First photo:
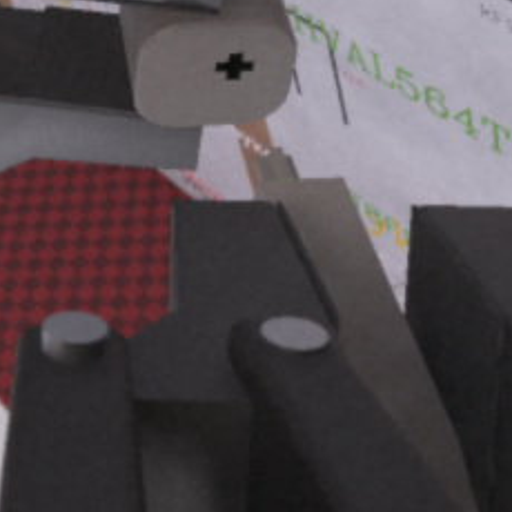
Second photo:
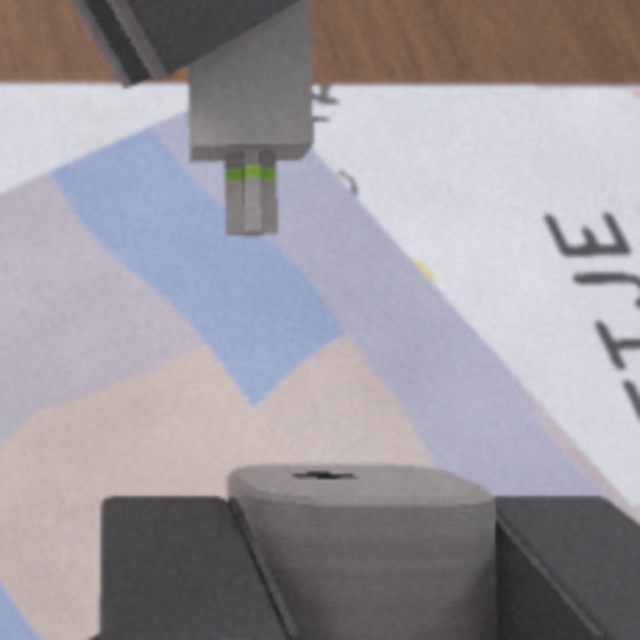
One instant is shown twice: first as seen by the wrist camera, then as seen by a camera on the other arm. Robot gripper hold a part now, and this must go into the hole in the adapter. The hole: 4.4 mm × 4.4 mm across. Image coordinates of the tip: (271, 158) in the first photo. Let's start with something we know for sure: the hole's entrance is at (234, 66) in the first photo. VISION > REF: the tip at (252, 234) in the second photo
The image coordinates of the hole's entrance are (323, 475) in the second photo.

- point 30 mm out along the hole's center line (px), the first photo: (291, 278)
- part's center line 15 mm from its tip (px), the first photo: (317, 278)
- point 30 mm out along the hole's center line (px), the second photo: (318, 93)
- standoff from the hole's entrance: 18.8 mm
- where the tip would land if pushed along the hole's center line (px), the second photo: (254, 476)
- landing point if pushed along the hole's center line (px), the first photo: (236, 34)
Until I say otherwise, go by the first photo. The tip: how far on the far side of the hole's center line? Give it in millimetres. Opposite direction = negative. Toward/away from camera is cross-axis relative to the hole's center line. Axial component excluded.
-5.3
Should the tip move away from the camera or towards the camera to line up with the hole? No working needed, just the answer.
away
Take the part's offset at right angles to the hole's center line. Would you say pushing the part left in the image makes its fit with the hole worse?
No
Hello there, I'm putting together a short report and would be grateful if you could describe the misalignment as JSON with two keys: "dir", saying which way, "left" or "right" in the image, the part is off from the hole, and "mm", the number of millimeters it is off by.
{"dir": "right", "mm": 1.2}
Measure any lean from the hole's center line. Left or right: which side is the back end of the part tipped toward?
Right
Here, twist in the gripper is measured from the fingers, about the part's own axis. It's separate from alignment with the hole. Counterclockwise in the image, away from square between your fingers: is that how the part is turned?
No
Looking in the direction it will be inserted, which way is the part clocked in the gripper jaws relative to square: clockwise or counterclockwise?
Clockwise
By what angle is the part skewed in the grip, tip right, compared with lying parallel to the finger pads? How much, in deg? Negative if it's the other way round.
-9.2
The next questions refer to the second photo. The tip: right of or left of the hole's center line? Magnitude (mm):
5.3 mm left
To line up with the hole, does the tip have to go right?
yes
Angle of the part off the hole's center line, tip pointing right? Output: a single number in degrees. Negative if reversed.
1.1
